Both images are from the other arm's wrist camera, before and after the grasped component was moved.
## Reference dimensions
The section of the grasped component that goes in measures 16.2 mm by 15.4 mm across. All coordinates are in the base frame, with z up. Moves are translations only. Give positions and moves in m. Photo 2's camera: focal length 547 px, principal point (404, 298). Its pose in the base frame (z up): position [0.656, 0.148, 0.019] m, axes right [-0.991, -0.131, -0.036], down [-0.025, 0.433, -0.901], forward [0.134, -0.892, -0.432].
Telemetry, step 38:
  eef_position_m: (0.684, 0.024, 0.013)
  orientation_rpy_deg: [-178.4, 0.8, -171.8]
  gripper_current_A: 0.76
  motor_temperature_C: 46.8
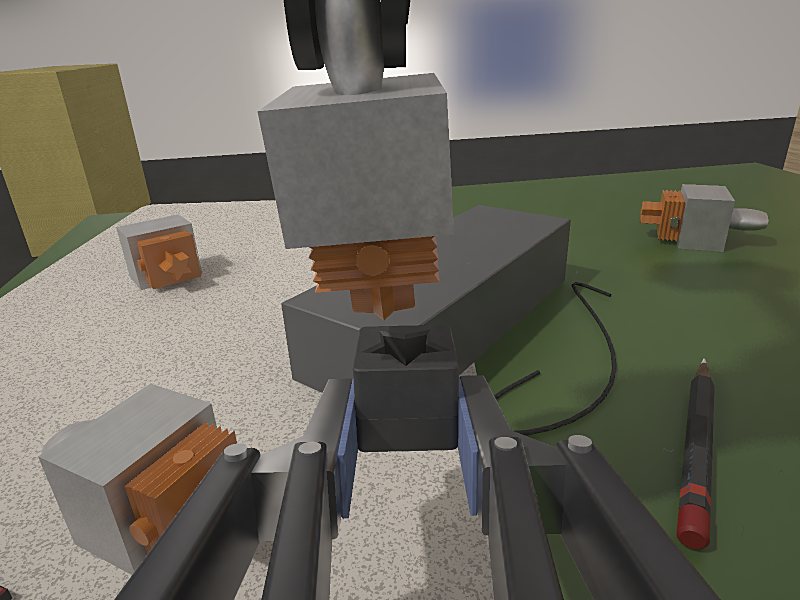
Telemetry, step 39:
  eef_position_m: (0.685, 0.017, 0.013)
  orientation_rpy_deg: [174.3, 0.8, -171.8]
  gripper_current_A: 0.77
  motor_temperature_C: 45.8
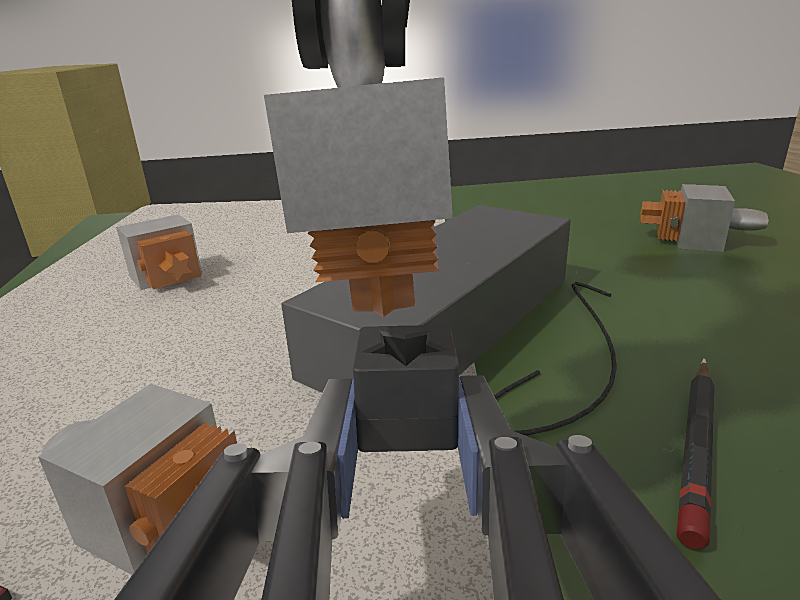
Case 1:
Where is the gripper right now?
(0.685, 0.017, 0.013)
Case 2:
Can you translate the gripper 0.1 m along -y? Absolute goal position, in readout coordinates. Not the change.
(0.685, -0.083, 0.013)
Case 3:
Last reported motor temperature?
45.8 C
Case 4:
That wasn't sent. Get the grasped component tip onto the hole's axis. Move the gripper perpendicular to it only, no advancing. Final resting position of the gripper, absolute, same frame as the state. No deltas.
(0.680, 0.017, 0.013)
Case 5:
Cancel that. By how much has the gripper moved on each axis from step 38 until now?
(0.001, -0.007, 0.000)
